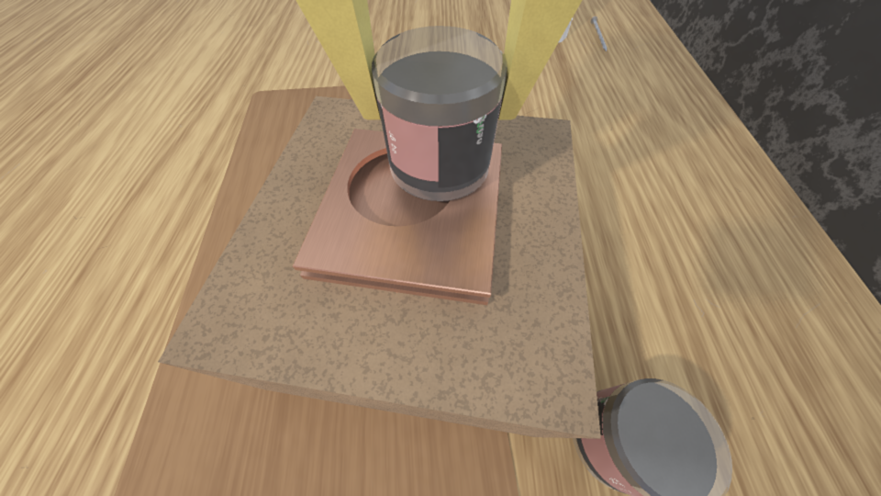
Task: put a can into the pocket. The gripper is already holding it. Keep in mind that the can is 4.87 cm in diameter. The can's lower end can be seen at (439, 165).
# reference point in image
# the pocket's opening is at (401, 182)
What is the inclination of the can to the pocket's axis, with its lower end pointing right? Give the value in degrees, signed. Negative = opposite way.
0.0

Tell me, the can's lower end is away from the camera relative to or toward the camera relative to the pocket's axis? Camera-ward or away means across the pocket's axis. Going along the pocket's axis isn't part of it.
Away

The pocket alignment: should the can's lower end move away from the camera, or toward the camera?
Toward
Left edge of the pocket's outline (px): (347, 185)
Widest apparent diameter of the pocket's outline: 108 px
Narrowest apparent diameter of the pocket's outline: 80 px
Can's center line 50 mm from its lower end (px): (439, 62)
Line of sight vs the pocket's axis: 43.4°
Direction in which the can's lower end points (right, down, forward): [0.00, 0.52, 0.86]
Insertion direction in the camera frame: [0.00, 0.52, 0.86]

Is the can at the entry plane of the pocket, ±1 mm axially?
Yes
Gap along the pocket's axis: 0.2 mm
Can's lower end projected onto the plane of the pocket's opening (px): (439, 165)
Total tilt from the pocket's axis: 0.0°
